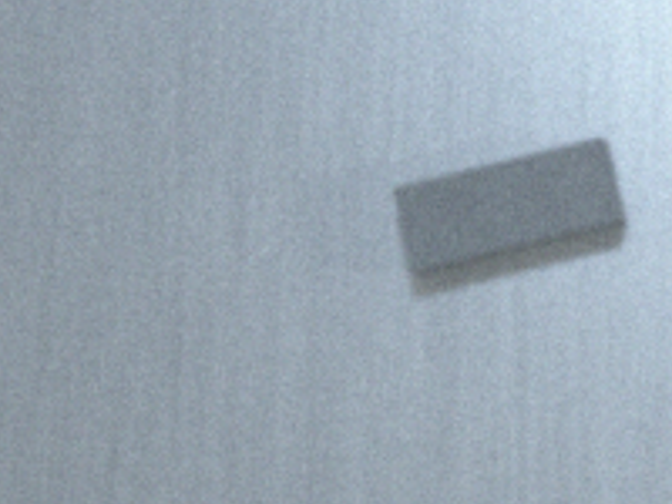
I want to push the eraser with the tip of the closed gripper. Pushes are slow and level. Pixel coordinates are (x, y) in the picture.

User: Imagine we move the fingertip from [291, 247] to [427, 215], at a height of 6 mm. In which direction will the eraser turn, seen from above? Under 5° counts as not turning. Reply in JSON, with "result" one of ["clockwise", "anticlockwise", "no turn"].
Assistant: {"result": "no turn"}
